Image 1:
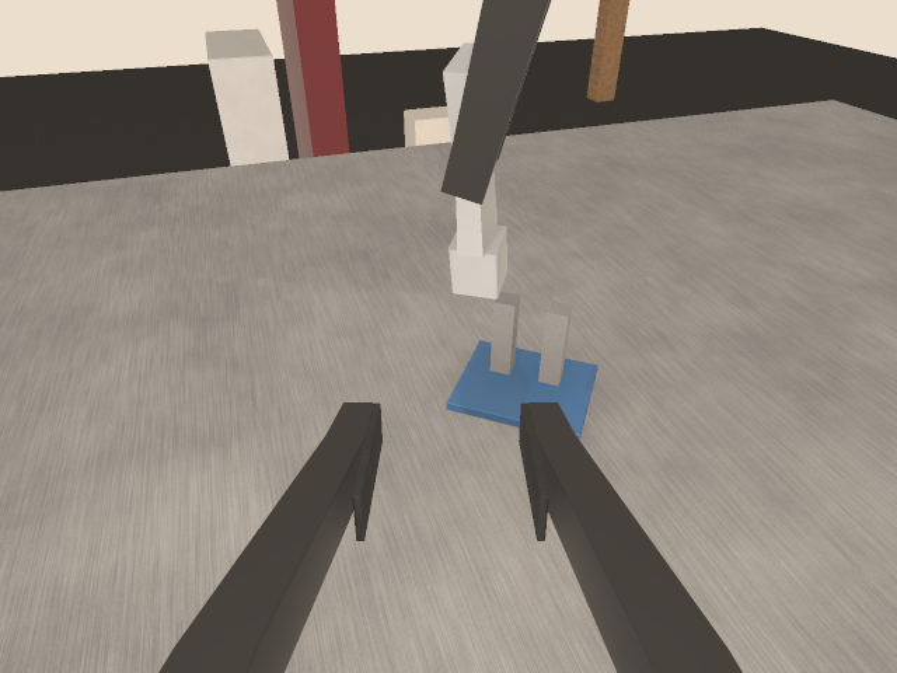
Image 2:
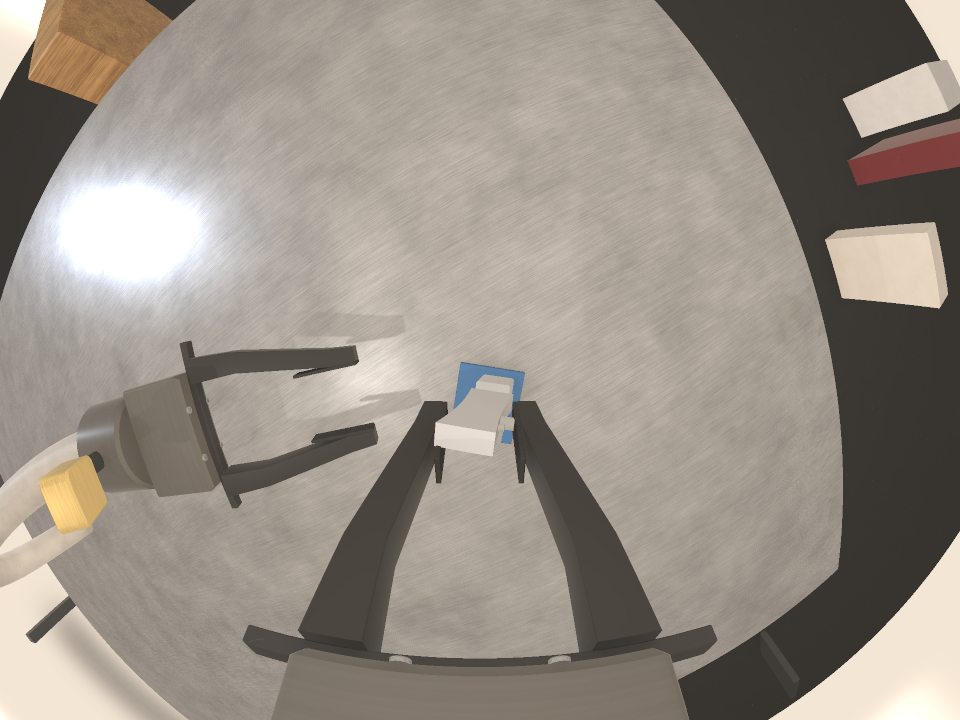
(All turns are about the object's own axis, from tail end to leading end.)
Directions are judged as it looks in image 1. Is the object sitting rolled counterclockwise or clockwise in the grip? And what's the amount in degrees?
6° clockwise
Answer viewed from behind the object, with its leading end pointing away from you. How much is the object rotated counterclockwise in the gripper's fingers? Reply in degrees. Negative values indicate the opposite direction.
-6
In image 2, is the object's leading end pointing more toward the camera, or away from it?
Away
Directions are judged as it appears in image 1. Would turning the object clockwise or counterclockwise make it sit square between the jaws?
Counterclockwise
